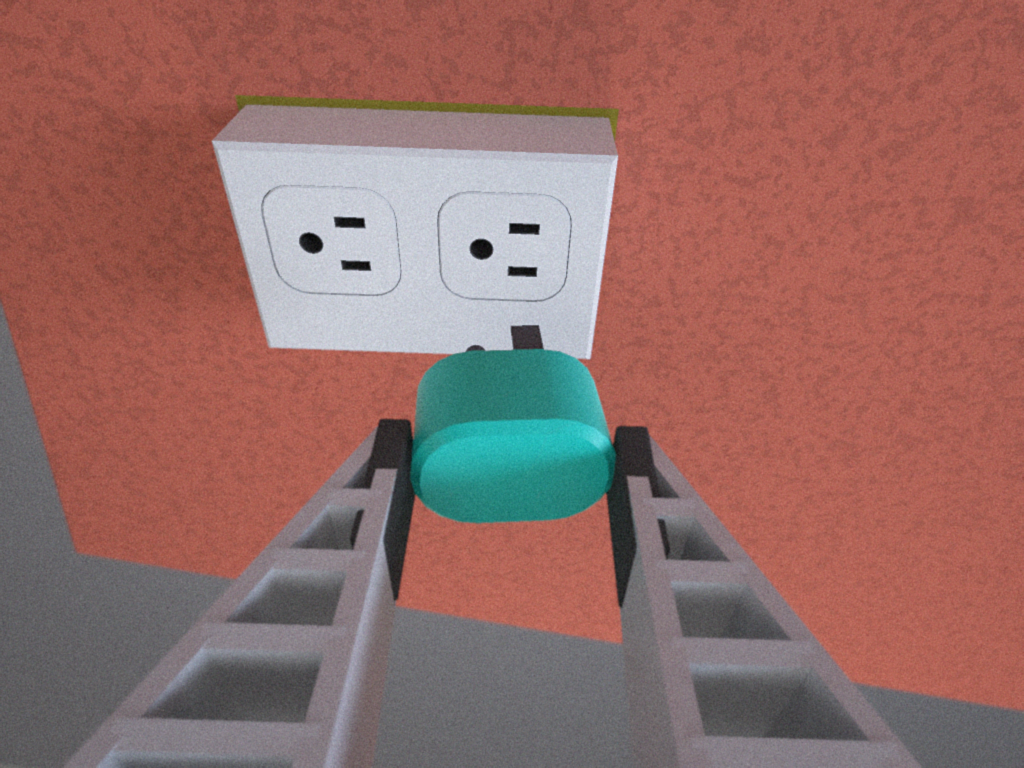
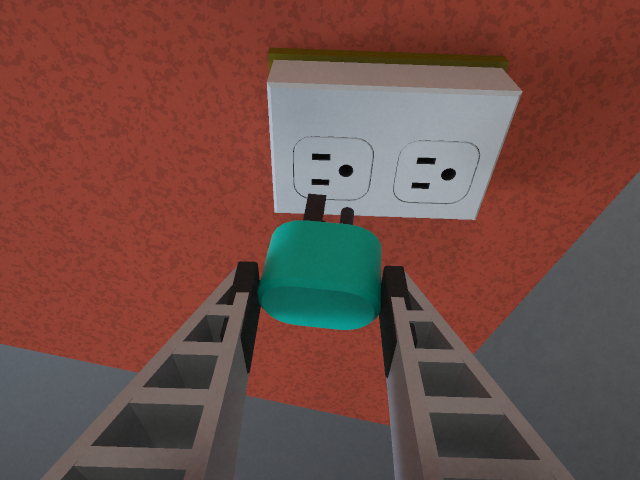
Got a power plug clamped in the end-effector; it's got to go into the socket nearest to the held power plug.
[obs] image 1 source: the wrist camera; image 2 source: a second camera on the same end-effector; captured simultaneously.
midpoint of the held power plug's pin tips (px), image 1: [501, 351]
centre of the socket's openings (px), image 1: [503, 250]
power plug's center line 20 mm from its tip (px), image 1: [507, 404]
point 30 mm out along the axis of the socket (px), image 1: [499, 316]
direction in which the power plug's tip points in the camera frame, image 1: [-0.07, -0.57, 0.82]
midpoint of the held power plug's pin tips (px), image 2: [331, 209]
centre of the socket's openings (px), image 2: [332, 170]
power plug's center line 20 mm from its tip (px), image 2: [325, 251]
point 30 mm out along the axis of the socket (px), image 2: [332, 212]
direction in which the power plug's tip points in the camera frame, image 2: [0.11, -0.74, 0.66]
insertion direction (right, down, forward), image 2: [0.02, -0.67, 0.75]
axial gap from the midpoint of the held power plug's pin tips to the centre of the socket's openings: 35.6 mm
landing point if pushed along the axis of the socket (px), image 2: [331, 158]
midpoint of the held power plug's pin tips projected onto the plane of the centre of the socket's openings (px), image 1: [506, 269]
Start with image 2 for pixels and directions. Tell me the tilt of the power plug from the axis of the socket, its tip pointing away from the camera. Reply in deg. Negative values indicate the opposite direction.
-6.1
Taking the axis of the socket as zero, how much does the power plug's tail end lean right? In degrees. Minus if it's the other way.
-5.4
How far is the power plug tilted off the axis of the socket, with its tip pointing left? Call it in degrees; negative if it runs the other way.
-5.4
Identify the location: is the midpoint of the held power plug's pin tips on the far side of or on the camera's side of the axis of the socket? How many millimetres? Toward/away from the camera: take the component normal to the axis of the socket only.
5.8 mm to the camera's side
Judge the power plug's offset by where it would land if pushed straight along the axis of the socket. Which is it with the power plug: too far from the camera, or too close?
Too close to the camera, 5.8 mm.
